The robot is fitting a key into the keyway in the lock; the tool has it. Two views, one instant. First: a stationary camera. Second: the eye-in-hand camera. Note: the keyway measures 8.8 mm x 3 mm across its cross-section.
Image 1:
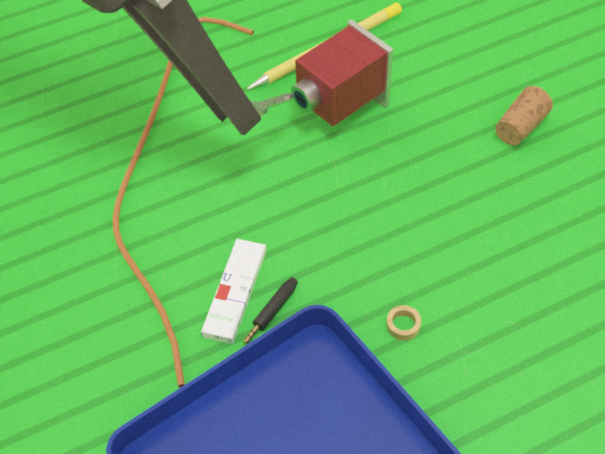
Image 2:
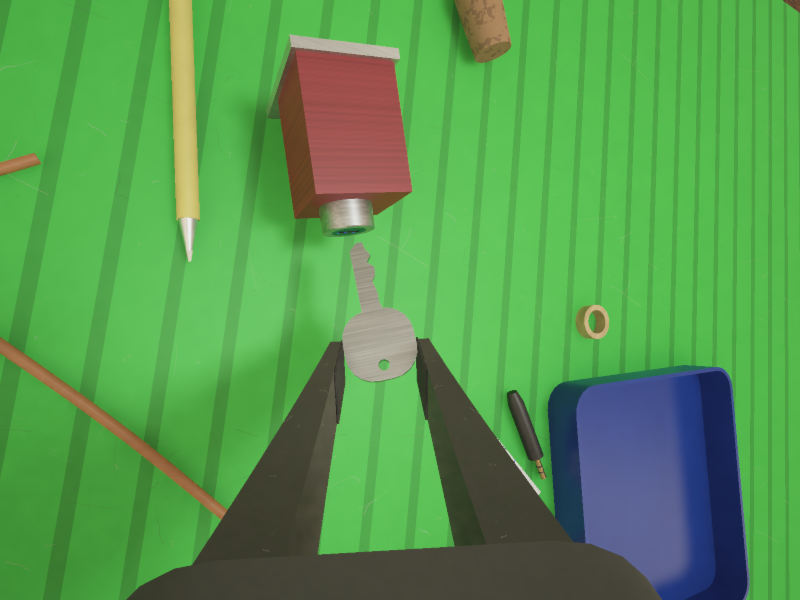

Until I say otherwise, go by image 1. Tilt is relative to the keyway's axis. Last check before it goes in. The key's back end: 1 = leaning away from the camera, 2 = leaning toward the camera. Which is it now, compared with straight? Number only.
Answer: 2

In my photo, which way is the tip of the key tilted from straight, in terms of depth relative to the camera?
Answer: Away from the camera

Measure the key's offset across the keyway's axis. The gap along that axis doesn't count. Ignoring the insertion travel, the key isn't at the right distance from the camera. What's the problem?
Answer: It's too close to the camera.

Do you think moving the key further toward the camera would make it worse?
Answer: Yes

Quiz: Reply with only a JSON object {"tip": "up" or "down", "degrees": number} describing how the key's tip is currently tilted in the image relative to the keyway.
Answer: {"tip": "down", "degrees": 12}

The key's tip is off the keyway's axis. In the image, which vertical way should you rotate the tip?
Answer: Up

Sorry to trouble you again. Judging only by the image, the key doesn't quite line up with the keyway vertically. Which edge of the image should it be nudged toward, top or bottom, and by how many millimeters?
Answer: Bottom, 6 mm

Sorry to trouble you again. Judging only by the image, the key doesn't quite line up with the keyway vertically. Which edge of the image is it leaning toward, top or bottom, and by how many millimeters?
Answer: Top, 6 mm

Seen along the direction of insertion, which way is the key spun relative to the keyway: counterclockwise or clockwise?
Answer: It's spun counterclockwise.

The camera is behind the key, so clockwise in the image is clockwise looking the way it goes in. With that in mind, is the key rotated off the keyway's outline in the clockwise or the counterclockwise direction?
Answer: It's rotated off in the counterclockwise direction.
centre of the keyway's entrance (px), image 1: (300, 99)
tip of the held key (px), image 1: (292, 95)
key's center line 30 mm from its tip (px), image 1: (258, 106)
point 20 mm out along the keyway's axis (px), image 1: (279, 113)
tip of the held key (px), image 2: (359, 244)
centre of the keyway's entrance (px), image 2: (348, 231)
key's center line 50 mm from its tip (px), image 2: (385, 369)
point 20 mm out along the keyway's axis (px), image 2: (355, 280)
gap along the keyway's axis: 7 mm
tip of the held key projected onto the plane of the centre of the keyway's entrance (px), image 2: (356, 226)
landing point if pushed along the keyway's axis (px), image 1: (300, 90)

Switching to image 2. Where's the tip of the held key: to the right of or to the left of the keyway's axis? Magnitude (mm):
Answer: right, 3 mm

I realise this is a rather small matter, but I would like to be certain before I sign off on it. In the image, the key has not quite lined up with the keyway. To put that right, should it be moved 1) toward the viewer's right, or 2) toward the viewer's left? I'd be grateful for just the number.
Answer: 2

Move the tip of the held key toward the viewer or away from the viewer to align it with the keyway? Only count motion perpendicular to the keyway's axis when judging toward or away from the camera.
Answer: away

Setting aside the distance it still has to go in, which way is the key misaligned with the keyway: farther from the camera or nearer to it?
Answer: Nearer

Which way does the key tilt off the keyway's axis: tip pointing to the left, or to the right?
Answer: left
